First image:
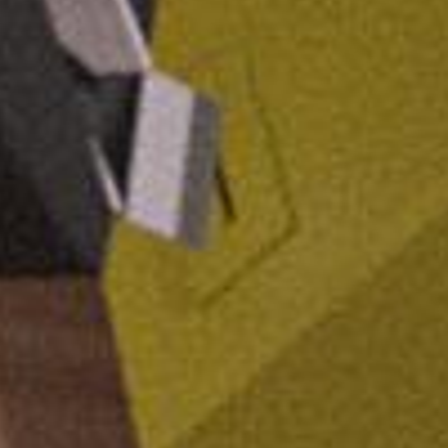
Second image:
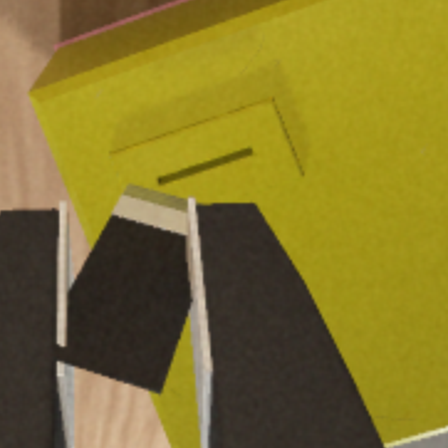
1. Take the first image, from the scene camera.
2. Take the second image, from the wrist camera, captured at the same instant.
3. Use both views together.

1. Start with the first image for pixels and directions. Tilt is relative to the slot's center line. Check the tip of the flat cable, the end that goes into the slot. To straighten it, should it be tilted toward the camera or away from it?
Toward the camera

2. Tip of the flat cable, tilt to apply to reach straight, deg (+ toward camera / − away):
7°

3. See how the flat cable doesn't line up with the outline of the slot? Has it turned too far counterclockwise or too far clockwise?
clockwise
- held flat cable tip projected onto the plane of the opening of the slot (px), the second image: (176,189)
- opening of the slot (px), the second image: (205,167)
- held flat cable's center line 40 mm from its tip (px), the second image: (105,352)
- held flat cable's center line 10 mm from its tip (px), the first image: (134,143)

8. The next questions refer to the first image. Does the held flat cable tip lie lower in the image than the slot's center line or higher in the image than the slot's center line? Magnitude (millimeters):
lower, 1.1 mm

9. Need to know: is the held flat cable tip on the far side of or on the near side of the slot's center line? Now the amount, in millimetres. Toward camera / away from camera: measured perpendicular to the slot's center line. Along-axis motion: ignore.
near side, 5.4 mm
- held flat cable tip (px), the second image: (174,197)

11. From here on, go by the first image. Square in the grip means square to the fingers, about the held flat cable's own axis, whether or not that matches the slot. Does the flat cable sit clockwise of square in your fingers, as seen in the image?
Yes
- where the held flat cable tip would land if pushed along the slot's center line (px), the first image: (238,192)
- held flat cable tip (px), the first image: (212,178)
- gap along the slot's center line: 3.3 mm
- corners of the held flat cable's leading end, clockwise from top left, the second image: (128,183), (223,209), (222,212), (128,186)
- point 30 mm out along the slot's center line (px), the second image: (196,256)
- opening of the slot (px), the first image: (215,165)
